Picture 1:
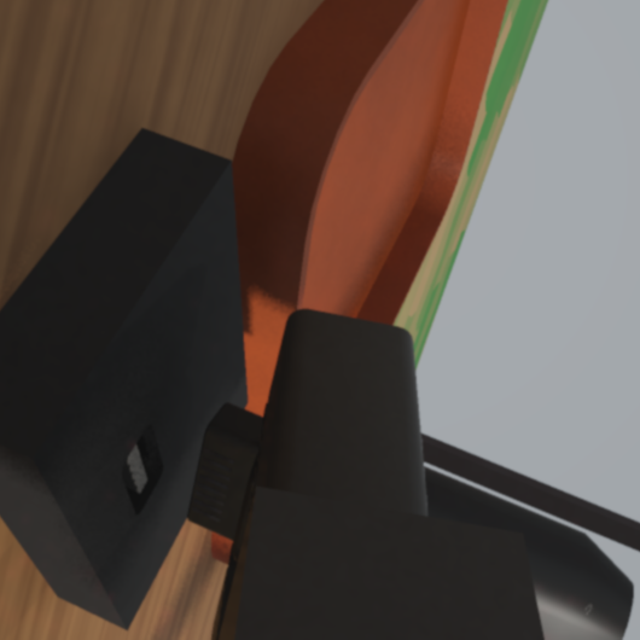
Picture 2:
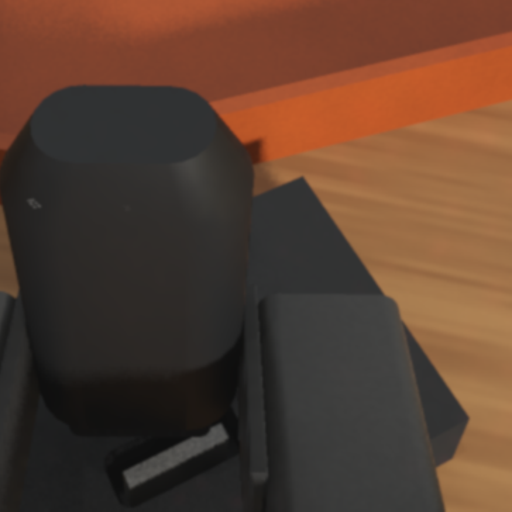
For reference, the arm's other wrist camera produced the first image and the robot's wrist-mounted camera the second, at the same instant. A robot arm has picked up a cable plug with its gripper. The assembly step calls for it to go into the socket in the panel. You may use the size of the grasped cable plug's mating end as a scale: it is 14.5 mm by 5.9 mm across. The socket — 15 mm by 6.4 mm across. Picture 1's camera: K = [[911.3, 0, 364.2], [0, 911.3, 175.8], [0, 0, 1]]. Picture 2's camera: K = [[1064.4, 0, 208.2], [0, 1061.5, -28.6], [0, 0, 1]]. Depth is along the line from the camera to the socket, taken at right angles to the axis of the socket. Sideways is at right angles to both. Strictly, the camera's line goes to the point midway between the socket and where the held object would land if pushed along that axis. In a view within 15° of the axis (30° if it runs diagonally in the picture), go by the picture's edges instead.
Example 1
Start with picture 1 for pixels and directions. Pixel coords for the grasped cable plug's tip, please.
(206, 461)
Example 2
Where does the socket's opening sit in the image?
(143, 470)
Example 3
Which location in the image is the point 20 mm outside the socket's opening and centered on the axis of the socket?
(303, 541)
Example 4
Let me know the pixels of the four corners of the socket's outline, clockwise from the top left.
(150, 419), (164, 470), (137, 518), (119, 471)
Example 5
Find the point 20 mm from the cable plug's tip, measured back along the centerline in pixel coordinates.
(370, 532)
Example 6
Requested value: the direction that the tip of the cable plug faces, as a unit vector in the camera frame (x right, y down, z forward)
[-0.92, -0.33, 0.19]
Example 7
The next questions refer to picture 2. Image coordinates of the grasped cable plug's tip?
(141, 409)
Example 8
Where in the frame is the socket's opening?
(176, 451)
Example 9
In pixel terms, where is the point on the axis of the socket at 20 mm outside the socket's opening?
(175, 362)
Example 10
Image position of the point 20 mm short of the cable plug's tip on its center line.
(135, 310)
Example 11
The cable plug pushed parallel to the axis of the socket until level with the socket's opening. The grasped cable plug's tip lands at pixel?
(142, 436)
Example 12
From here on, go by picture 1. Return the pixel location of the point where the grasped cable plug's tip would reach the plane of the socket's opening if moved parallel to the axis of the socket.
(155, 438)
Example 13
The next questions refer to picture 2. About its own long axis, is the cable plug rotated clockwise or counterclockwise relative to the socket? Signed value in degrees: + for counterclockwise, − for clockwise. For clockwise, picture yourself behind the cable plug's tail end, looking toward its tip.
-27
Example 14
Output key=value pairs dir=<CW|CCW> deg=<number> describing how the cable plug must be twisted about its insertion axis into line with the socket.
dir=CCW deg=27
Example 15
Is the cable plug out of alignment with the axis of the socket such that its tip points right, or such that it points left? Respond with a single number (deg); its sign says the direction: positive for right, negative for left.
0
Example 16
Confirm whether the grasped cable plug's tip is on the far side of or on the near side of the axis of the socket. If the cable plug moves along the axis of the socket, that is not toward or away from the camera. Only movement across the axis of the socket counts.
Far side
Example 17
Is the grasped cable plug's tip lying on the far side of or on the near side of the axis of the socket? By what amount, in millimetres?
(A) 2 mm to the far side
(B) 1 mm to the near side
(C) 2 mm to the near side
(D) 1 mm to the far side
A
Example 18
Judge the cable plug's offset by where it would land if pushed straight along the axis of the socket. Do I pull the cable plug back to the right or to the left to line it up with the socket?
right
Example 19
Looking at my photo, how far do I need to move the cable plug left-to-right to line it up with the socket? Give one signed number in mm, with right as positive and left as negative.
+3 mm
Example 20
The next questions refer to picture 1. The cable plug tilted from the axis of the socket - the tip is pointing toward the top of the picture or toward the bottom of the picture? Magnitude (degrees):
0°
